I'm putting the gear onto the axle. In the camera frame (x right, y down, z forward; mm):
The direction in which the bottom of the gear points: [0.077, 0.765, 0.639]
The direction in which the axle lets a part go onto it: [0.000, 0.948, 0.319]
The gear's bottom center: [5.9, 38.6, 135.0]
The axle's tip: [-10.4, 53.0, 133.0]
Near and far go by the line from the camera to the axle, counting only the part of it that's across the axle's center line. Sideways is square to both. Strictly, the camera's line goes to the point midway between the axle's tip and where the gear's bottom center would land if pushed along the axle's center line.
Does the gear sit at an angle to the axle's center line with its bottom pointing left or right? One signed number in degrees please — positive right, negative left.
5
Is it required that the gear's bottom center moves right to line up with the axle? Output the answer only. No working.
no
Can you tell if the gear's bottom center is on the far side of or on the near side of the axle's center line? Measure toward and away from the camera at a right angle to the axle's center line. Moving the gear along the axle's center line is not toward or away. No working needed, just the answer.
far side
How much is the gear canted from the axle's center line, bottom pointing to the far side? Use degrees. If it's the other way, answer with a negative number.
21
